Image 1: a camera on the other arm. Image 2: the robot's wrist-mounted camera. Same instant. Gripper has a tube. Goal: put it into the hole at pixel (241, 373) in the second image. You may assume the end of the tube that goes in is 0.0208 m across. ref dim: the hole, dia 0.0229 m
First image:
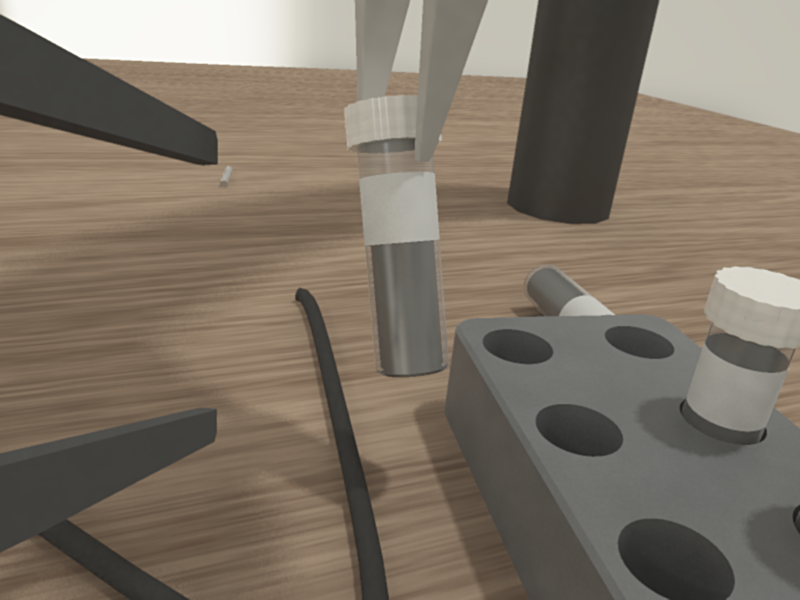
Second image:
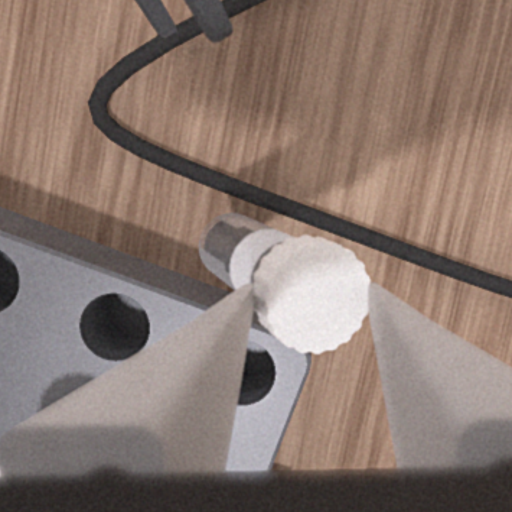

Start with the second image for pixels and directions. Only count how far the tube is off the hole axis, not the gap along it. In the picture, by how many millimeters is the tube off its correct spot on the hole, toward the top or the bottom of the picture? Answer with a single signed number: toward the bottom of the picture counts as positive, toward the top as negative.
-43.5 mm

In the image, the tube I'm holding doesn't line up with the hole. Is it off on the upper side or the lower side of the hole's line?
upper

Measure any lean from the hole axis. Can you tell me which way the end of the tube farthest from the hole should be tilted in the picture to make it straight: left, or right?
Left

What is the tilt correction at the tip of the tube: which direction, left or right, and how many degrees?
Right, 22°

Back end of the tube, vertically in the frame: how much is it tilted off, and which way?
4°, down

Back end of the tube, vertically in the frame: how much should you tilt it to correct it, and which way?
4°, up

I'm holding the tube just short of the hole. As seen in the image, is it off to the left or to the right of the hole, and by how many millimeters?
To the left, 2.4 mm

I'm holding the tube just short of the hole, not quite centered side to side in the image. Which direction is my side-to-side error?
Leftward.

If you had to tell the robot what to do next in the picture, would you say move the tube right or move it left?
I'd say move it right.
